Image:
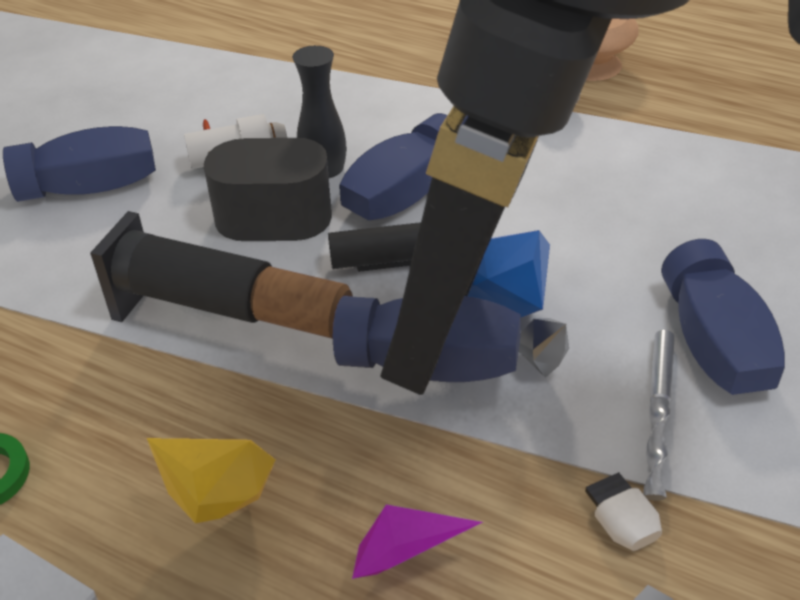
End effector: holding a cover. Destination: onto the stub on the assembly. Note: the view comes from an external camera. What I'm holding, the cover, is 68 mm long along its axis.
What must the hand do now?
Tilt the cover's back end 10 degrees down in the image and 4 degrees toward the camera, pivoting on its leading end. Move the cover 7.2 mm up in the image and 5.6 mm away from the camera. Then guide it straight on.

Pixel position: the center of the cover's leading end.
(341, 330)

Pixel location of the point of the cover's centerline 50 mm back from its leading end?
(470, 339)

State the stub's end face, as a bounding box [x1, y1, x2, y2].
[335, 289, 353, 335]

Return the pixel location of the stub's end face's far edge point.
(351, 314)

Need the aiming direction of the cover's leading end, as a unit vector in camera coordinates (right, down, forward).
[-0.98, -0.06, 0.19]

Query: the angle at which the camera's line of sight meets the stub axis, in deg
72 degrees

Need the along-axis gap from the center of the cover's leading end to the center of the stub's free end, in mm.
2.5 mm

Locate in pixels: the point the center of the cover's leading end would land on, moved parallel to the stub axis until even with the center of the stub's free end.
(335, 329)

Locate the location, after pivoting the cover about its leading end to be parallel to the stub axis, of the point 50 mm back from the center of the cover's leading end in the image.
(466, 361)

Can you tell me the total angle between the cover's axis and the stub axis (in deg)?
11 degrees
